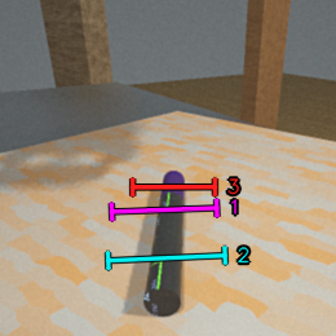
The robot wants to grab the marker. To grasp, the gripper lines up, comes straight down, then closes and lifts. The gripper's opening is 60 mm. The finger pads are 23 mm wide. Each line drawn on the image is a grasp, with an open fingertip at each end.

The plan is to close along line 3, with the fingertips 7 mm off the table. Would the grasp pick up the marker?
Yes.
